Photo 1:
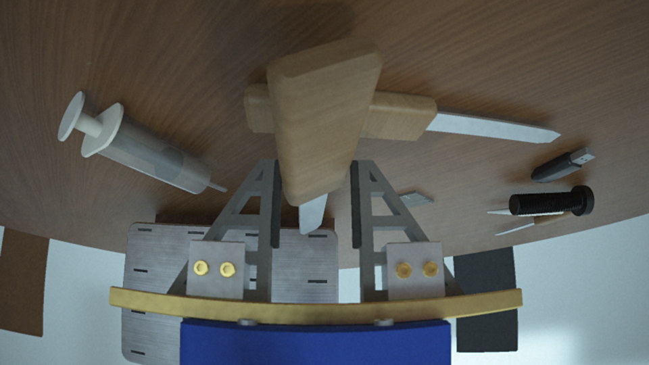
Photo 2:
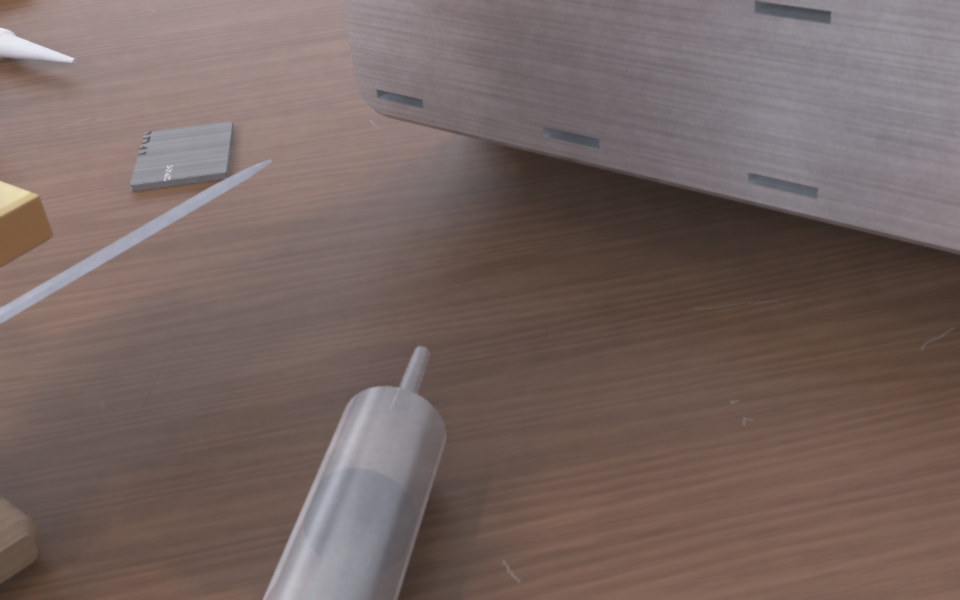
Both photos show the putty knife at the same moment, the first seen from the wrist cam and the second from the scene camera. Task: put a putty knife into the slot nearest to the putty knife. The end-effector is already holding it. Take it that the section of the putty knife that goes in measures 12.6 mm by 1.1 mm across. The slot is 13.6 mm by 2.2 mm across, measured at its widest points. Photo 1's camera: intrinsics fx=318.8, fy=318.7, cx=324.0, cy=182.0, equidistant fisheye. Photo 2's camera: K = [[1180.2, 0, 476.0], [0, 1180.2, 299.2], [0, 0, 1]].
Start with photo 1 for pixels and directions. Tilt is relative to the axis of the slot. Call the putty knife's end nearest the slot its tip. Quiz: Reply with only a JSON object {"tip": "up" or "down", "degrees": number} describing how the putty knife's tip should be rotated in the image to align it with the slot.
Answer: {"tip": "up", "degrees": 2}
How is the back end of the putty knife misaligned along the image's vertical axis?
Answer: Tilted up
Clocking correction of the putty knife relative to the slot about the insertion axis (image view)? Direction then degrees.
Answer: CW 26 deg
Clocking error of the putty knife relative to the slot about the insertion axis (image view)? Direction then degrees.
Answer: CCW 26 deg
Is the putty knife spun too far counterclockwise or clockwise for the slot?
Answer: Counterclockwise
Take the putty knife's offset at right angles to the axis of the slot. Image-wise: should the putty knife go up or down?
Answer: Up
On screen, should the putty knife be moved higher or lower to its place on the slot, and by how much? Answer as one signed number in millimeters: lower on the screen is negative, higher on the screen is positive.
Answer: +5.8 mm
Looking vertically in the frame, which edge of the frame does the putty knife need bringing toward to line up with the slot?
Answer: The top edge
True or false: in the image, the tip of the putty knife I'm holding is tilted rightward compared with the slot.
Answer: False
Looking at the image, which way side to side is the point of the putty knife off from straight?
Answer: Left
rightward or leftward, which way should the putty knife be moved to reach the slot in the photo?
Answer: rightward
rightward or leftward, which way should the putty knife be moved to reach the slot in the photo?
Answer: rightward
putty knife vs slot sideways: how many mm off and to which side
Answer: 4.5 mm, left
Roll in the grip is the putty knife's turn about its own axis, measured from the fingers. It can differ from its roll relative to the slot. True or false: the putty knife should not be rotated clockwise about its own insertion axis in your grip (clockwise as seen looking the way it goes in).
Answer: False
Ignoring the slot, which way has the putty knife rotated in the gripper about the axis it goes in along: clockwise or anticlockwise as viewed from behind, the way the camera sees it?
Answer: anticlockwise
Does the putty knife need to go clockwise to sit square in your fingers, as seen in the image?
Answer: Yes
